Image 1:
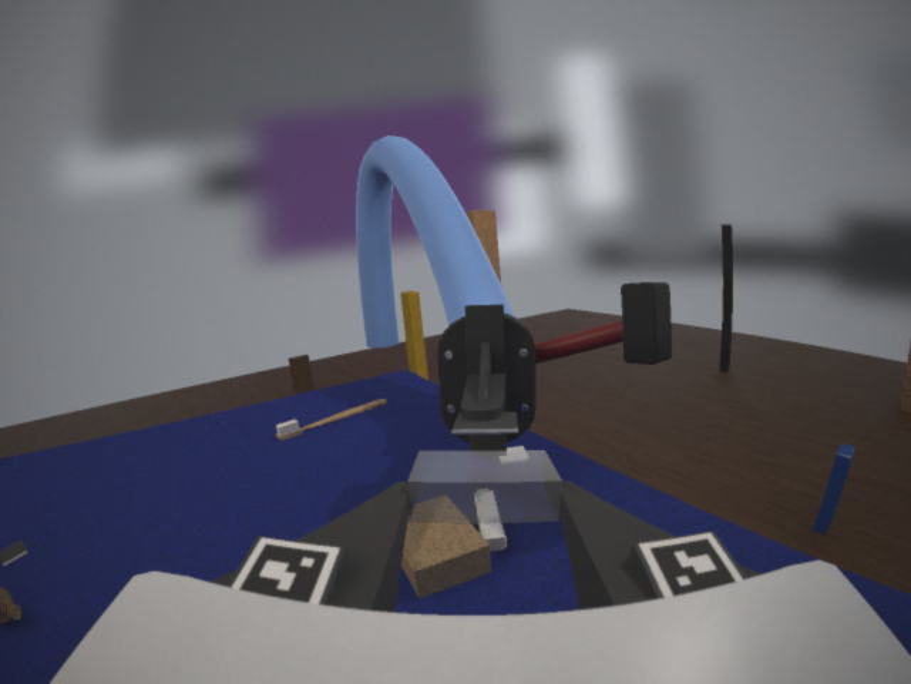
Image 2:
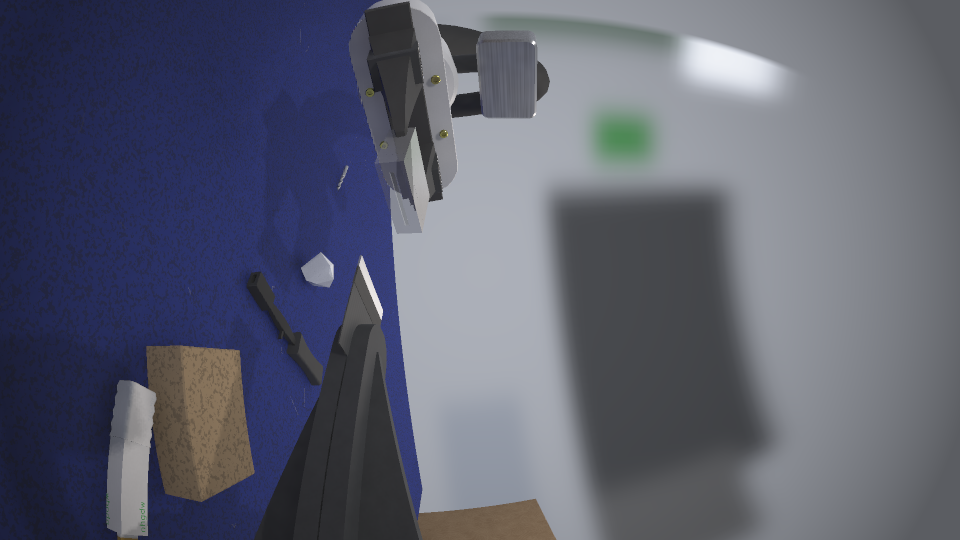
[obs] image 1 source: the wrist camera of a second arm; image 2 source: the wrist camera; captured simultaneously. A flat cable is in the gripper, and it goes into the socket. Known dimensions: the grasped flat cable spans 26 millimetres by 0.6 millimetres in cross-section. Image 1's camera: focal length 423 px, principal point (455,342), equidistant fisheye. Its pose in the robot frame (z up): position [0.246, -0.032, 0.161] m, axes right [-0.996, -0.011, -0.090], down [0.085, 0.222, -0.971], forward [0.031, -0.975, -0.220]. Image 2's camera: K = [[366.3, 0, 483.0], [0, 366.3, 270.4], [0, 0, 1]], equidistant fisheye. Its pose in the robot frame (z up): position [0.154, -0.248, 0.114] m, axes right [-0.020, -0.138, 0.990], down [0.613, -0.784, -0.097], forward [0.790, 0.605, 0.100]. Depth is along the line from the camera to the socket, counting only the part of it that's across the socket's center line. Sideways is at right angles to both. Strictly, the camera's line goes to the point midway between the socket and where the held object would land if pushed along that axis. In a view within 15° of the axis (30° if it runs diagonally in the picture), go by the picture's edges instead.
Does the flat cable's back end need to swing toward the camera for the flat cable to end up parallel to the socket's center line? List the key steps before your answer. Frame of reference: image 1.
Leading end at (484,433)
10 mm back along its center line: (485,425)
If it were straight, that would be at (483,426)
The difference has a component of 1.1 px toward the camera
At about 2.35 px/mm, that's 1.1 / 2.35 = 0.5 mm
Its back end leans asin(0.5 / 10) = 3° that way, so its leading end points away from the camera
So: no
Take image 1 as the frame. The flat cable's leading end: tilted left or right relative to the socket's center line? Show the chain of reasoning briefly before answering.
Leading end at (484,433)
10 mm back along its center line: (485,425)
If it were straight, that would be at (483,426)
The difference has a component of 2.1 px right
At about 2.44 px/mm, that's 2.1 / 2.44 = 0.9 mm
Its back end leans asin(0.9 / 10) = 5° that way, so its leading end points left
So: left
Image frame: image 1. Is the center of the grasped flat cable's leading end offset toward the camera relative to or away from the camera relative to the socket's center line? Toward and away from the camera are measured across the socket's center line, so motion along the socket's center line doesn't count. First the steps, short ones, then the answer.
Image 1: leading end at (484,433), socket at (481,468)
Image 2: leading end at (372,285), socket at (399,200)
Let g be the gap along the axis, d the offset away from image 1's camera, and s the offset to the right in image 1
s ≈ 2.3 mm
In image 1 it looks 13.8 mm out along the axis: 0.35 g - 0.94 d + 0.02 s = 13.8
In image 2 it looks 27.0 mm out along the axis: 0.68 g + 0.22 d - 0.7 s = 27.0
Solving: g = 41.8 mm, d = 0.9 mm
So: away
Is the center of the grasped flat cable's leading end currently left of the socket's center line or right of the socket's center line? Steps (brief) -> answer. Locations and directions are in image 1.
Leading end at (484,433), socket at (481,468)
Gap along the axis ≈ 41.6 mm
Pushed straight in, it lands at (490,470)
Its miss has a component of 8.0 px right
Scale that way ≈ 3.44 px/mm
Offset = 8.0 / 3.44 = 2.3 mm
So: right
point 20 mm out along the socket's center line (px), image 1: (480,448)
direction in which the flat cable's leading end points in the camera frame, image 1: [-0.11, 0.11, -0.99]
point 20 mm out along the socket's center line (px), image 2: (389,238)
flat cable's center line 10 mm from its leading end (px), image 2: (366,311)
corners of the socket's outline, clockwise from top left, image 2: (390,173), (393,172), (408,225), (405,225)
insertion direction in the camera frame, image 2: [0.03, -0.79, 0.62]
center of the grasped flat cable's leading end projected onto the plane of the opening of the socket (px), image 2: (396,195)
